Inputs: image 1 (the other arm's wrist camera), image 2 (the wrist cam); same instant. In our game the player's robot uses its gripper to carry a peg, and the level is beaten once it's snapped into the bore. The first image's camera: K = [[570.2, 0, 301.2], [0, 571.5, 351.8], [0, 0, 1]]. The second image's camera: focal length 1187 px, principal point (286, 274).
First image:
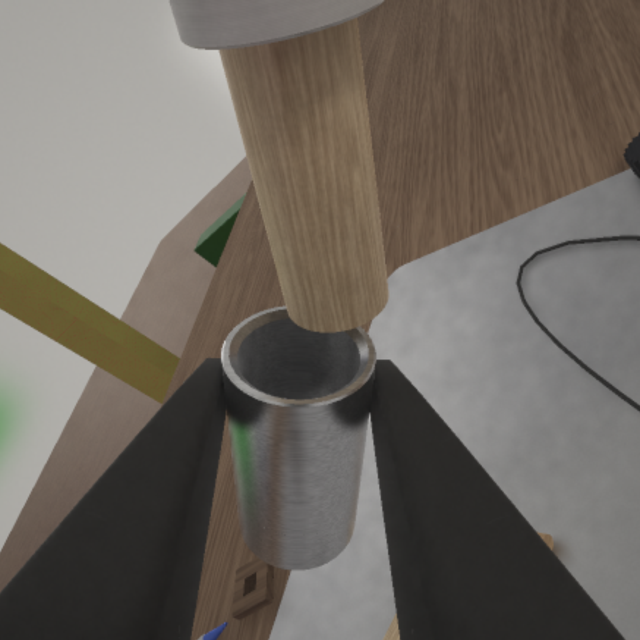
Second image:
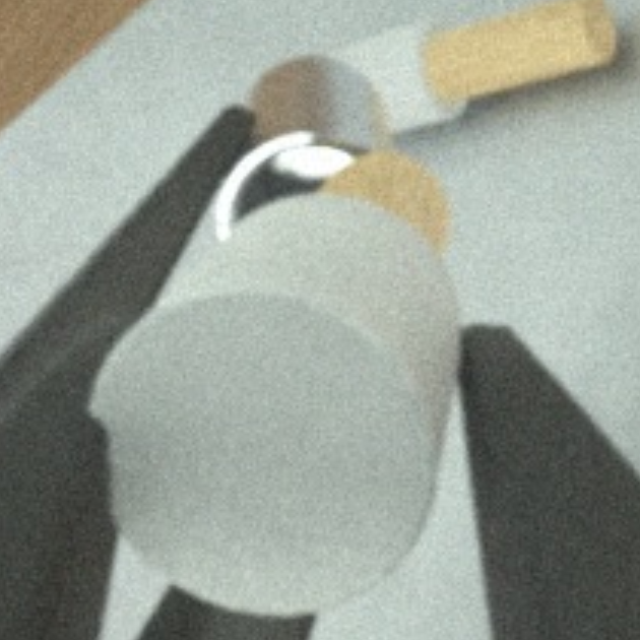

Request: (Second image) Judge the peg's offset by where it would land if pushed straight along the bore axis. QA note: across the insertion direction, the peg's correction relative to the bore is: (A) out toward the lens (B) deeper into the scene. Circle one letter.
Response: B
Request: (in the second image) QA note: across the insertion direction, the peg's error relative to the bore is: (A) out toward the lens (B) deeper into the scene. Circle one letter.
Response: A
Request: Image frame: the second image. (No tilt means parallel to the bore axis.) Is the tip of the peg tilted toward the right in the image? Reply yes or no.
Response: yes
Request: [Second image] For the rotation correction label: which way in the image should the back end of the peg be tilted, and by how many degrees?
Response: Right, 10°
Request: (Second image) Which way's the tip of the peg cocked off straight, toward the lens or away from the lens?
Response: Away
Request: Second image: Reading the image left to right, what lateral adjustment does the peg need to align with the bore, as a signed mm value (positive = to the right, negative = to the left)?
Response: -11.1 mm
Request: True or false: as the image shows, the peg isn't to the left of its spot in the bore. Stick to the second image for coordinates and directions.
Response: True
